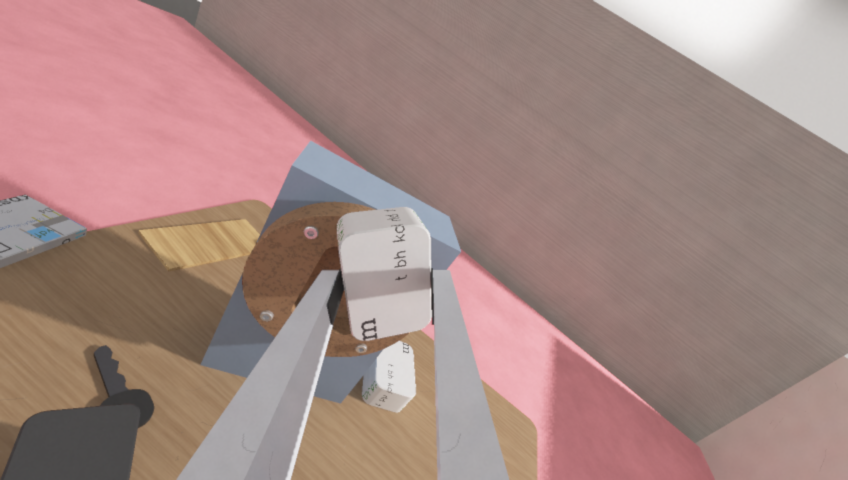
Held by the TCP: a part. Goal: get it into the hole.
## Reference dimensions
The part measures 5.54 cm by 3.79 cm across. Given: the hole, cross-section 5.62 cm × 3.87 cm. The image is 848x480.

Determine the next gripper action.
Tilt the part's back end 9 degrees to the left and 8 degrees away from the viewer, pivoting on its leading end. Roll it 33 degrees clockwise, as seen from its back end. Move the part 18.6 mm to the left and 29.1 mm away from the viewer. Then push it straight in.
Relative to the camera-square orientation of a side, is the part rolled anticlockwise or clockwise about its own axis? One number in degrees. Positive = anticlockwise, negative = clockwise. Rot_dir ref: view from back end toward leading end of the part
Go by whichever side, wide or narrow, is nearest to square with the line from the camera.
-11
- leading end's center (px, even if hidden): (381, 261)
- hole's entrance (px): (341, 294)
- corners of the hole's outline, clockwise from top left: (329, 241), (397, 272), (350, 338), (287, 316)
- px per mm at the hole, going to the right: 1.9
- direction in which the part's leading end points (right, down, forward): [-0.26, -0.41, 0.87]
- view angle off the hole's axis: 41 degrees
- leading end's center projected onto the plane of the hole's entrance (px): (381, 254)
